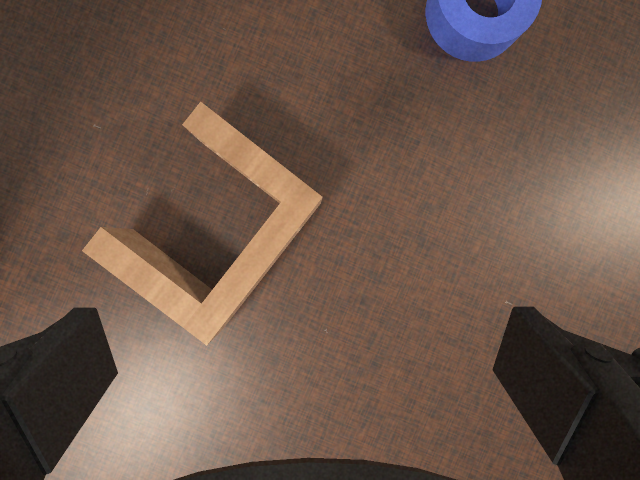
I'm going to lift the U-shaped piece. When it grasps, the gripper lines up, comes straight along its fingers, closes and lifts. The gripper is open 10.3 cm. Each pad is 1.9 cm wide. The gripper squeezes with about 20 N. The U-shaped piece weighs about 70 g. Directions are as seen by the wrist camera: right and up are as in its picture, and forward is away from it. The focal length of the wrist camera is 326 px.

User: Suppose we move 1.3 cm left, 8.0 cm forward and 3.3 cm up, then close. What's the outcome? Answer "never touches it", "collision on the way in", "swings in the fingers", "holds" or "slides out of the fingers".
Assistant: never touches it
